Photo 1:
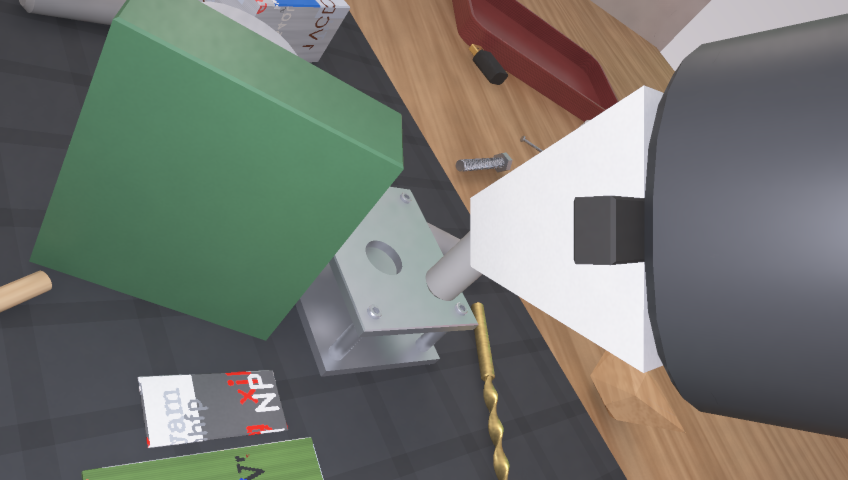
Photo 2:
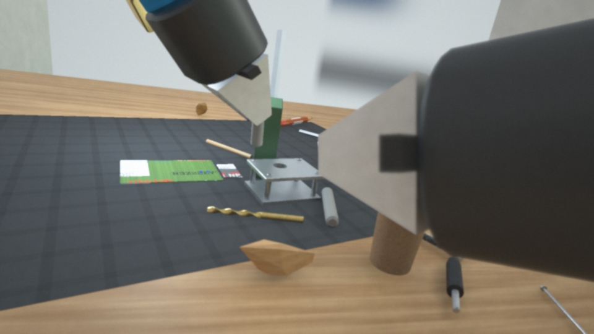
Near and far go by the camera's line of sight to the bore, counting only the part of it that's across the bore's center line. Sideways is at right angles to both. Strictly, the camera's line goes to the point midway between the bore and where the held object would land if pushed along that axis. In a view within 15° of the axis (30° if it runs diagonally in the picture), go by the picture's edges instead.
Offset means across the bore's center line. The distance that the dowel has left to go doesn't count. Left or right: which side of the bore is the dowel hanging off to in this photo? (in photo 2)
left

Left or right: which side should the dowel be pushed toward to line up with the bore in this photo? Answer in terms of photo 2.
right

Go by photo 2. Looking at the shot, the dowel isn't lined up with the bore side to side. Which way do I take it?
Right

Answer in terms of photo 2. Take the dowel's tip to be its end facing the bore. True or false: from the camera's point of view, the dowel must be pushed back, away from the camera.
True

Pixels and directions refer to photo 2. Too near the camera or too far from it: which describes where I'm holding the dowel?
Too near the camera.
